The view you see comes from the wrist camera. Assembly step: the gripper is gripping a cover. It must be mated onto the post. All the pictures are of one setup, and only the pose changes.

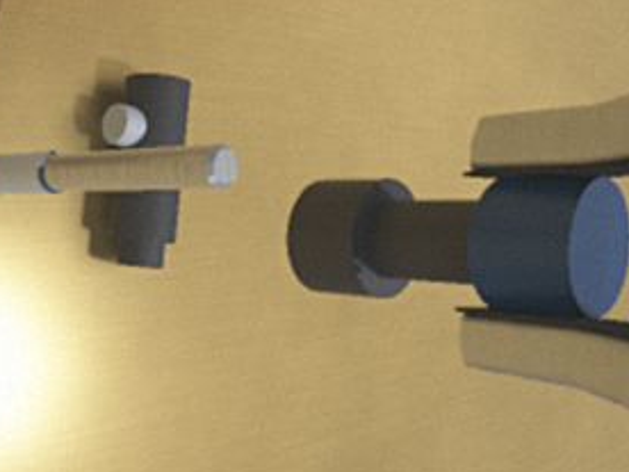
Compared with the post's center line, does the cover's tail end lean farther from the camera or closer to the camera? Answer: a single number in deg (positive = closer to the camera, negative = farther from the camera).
0

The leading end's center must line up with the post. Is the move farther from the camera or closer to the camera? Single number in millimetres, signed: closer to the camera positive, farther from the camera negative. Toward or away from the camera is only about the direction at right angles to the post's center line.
-2

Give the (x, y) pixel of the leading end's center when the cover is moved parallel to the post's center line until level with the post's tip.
(217, 231)

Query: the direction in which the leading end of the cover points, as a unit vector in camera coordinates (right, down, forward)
[-0.62, -0.06, 0.79]

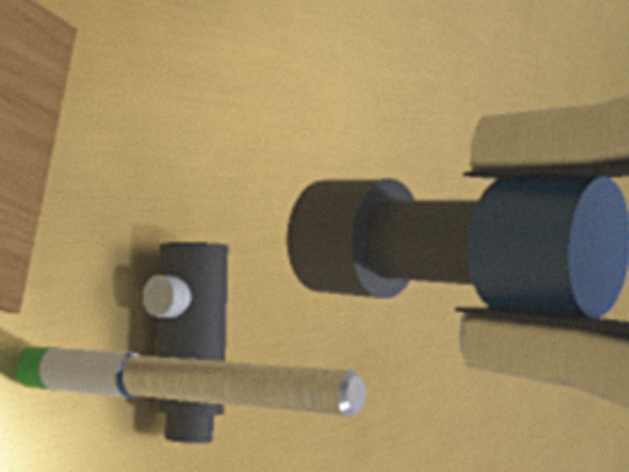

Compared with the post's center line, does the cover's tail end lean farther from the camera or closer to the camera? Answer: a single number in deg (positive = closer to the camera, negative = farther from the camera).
6

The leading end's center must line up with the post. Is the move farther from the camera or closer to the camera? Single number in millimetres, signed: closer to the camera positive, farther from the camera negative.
-15

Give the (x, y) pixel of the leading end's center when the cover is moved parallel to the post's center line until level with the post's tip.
(312, 236)

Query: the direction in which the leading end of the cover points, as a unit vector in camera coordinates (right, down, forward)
[-0.62, -0.06, 0.79]

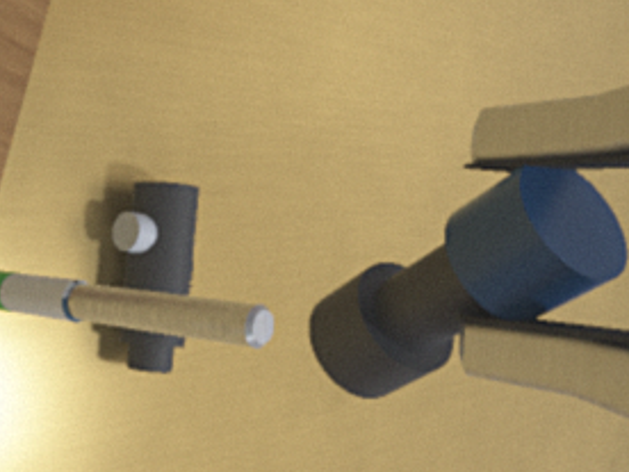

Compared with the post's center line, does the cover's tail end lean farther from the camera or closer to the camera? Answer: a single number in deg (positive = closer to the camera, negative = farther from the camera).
18

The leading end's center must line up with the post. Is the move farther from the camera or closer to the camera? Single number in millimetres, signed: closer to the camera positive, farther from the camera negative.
-6

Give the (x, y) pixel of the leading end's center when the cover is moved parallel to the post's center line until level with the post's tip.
(242, 330)

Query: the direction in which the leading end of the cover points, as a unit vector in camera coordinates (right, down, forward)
[-0.41, 0.45, 0.79]

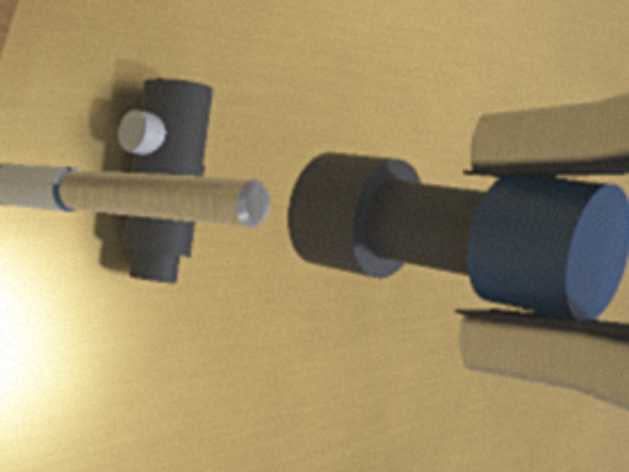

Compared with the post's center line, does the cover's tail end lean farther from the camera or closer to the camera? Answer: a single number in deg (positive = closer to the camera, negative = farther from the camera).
0

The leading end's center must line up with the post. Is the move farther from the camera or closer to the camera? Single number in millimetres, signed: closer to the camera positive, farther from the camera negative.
2

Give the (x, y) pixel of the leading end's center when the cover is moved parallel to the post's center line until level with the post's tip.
(265, 204)

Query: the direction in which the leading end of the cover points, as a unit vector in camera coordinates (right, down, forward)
[-0.61, -0.18, 0.77]

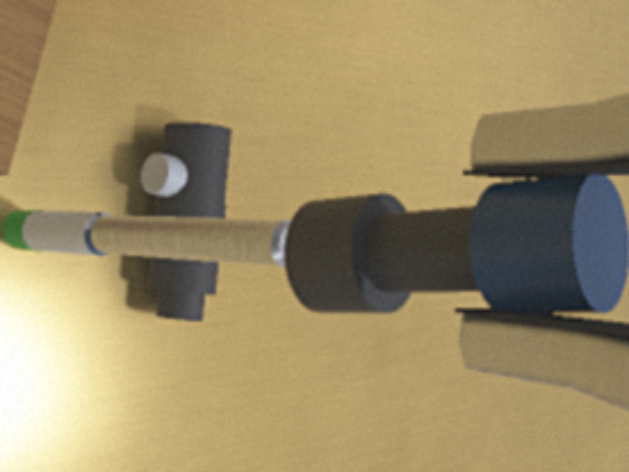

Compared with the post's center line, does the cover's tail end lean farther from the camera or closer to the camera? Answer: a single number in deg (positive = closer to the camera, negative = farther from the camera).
-2

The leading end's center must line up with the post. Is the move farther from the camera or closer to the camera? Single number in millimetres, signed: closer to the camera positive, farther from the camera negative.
-7

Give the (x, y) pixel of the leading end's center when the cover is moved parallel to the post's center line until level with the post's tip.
(264, 253)

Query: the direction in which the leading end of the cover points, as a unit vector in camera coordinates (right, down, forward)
[-0.64, 0.03, 0.77]

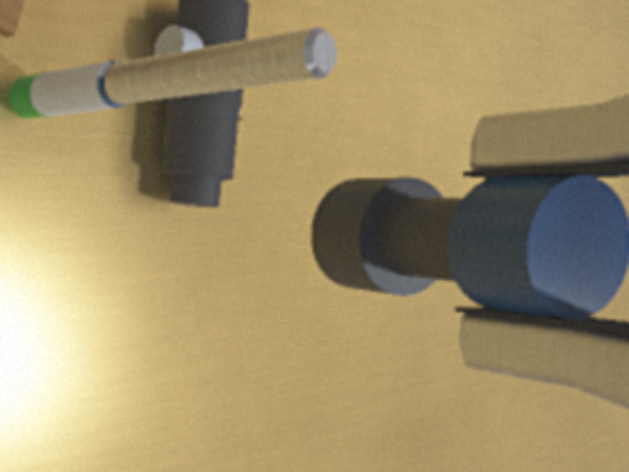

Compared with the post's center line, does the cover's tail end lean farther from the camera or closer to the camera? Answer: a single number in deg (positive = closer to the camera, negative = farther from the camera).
16

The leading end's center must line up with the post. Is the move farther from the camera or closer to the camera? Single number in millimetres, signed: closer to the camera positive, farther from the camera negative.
4

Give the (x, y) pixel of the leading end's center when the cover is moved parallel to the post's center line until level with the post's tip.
(342, 232)

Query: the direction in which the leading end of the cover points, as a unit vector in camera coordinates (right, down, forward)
[-0.37, -0.08, 0.92]

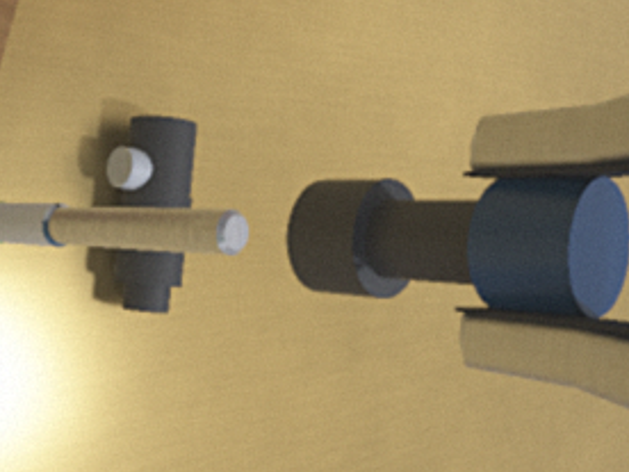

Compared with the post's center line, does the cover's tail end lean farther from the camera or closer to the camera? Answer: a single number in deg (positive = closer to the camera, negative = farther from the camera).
0

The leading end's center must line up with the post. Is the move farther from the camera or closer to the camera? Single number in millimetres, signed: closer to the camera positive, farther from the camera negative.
0

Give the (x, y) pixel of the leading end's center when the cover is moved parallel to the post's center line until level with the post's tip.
(236, 232)

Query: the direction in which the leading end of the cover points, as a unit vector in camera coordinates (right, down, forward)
[-0.62, -0.06, 0.79]

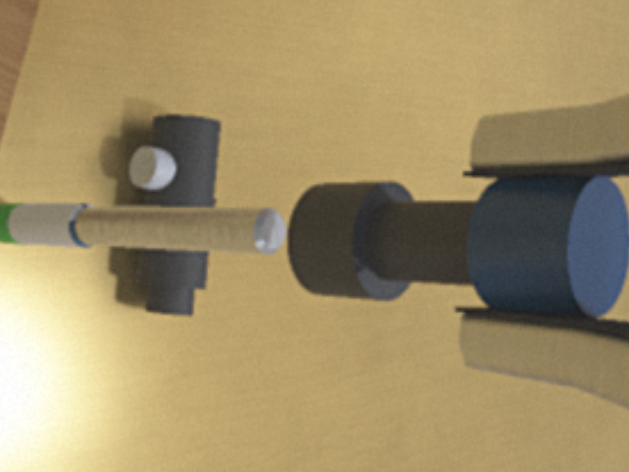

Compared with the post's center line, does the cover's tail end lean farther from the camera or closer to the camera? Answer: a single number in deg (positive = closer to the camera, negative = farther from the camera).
0

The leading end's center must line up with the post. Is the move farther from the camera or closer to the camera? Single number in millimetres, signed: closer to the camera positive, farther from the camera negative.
-2

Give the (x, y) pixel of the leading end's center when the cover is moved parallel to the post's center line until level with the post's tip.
(267, 237)

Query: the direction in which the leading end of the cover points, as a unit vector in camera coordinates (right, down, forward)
[-0.61, -0.05, 0.79]
